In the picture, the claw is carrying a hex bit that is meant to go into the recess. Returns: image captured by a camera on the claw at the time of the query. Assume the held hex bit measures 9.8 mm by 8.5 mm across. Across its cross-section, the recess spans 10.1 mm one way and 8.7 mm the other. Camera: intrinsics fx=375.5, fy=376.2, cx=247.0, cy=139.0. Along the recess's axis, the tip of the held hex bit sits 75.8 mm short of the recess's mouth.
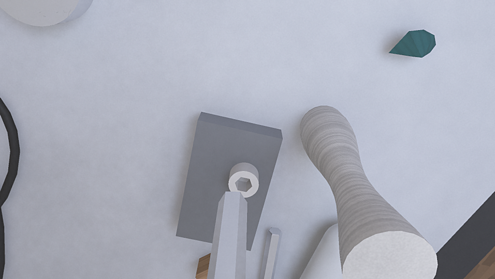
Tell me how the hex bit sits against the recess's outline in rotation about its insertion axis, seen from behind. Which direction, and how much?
Counterclockwise, 13 degrees

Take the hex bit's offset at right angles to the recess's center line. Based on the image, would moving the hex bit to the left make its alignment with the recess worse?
Yes

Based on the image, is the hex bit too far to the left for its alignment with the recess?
Yes

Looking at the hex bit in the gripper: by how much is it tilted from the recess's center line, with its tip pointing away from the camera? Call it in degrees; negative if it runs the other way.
-1

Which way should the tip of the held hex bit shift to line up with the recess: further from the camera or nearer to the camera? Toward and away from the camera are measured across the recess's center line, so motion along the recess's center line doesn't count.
further

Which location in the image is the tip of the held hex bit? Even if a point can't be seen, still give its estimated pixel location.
(233, 201)

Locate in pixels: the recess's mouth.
(243, 184)

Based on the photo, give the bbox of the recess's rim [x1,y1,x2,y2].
[235, 177, 251, 191]

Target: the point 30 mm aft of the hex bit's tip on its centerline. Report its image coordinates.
(227, 262)

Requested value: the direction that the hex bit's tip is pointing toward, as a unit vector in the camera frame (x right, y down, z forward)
[0.01, -0.39, 0.92]

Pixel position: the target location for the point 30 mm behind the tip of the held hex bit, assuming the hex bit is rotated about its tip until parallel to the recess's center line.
(226, 261)

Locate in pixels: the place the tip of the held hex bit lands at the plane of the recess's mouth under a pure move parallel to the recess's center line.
(241, 124)
